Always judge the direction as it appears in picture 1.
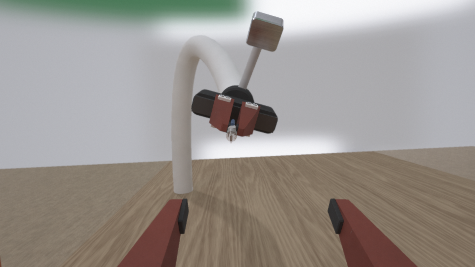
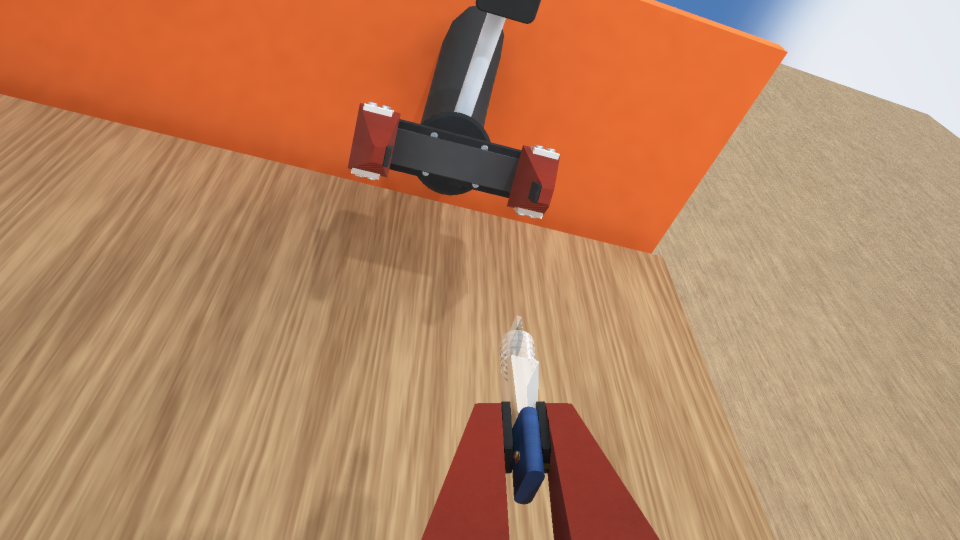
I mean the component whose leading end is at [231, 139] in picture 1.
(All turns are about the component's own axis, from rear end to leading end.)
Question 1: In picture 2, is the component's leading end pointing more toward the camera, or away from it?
away
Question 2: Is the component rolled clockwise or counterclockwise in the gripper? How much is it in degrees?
16.6° counterclockwise
